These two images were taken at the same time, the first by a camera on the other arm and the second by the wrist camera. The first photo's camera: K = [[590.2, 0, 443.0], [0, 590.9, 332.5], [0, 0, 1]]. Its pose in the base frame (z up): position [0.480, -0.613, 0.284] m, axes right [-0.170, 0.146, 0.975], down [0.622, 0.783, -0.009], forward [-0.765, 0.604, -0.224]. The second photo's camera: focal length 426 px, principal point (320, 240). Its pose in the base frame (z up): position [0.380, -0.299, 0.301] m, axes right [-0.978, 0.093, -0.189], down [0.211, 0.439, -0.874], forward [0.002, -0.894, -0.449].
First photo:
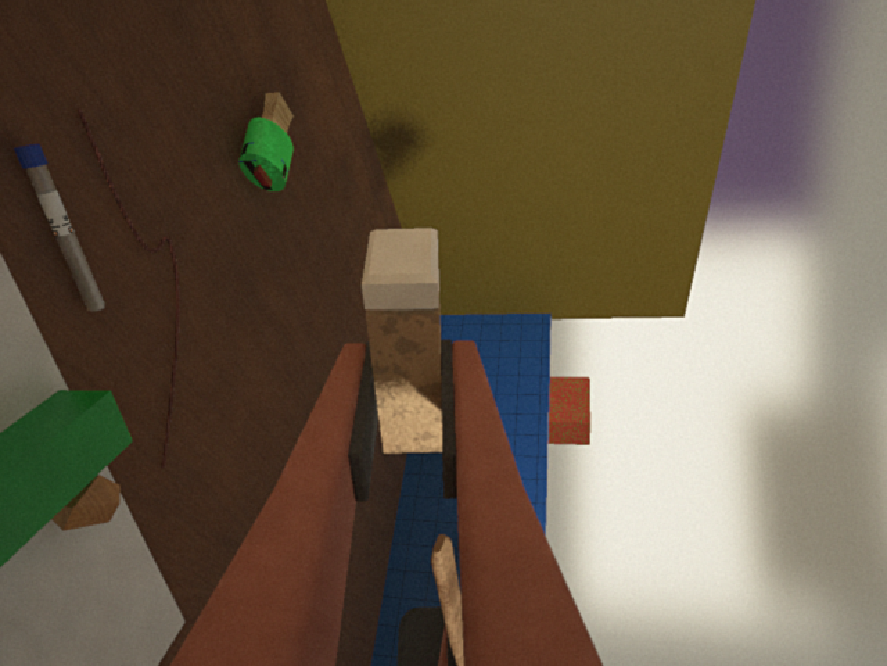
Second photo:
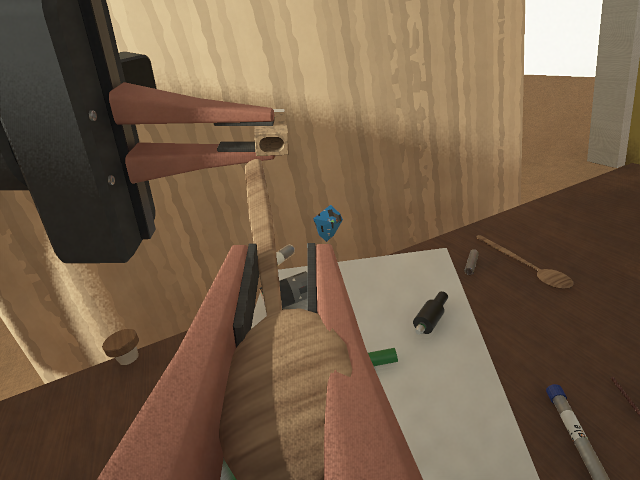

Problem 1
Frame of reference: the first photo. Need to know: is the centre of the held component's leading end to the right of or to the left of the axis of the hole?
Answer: Right
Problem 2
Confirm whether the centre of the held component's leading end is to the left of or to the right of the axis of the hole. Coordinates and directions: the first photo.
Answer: Right
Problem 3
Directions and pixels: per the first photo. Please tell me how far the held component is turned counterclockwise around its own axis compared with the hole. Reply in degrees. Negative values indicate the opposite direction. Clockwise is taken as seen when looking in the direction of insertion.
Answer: 22
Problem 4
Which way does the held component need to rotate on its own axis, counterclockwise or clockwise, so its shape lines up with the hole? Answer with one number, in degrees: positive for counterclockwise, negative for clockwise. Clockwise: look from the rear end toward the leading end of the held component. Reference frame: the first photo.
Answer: -22
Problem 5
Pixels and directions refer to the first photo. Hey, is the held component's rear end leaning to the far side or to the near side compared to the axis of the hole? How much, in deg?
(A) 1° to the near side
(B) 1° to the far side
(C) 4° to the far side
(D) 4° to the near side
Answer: C
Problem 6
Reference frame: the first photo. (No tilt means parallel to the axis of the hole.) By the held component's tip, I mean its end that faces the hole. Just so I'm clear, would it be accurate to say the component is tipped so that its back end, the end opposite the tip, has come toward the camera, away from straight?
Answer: No
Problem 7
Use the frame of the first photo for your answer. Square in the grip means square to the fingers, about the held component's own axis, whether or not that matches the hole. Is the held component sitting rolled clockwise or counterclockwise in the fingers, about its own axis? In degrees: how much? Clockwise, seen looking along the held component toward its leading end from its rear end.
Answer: 22° counterclockwise
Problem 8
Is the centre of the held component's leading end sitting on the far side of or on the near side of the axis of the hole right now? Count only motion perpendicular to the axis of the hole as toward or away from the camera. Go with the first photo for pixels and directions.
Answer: Near side
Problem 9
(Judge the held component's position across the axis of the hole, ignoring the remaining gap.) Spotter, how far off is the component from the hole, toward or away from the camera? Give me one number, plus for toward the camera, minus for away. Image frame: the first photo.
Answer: +9.1 mm
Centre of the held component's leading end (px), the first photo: (439, 543)
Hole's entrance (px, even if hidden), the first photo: (414, 422)
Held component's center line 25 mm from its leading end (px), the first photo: (448, 588)
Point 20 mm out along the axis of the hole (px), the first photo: (419, 479)
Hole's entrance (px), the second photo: (271, 144)
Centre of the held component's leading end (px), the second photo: (253, 162)
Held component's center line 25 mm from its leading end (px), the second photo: (255, 182)
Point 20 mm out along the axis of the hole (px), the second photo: (272, 159)
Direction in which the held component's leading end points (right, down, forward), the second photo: [-0.18, -0.48, 0.86]
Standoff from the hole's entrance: 0.0330 m
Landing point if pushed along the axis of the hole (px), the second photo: (253, 136)
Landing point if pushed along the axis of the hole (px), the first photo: (435, 454)
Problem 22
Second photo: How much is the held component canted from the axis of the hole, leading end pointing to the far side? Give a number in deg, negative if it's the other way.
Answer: 4
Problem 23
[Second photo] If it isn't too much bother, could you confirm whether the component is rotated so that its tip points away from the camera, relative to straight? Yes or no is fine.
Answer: Yes
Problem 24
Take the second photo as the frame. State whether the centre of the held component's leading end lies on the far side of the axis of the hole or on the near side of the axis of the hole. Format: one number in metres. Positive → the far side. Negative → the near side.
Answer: -0.0040
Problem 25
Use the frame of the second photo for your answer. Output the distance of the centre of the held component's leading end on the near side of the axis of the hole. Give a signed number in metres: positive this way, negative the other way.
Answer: 0.0040
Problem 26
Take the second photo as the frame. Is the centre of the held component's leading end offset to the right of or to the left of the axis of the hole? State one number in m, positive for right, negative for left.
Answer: -0.0091
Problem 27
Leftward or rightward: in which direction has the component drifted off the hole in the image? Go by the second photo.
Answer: Leftward
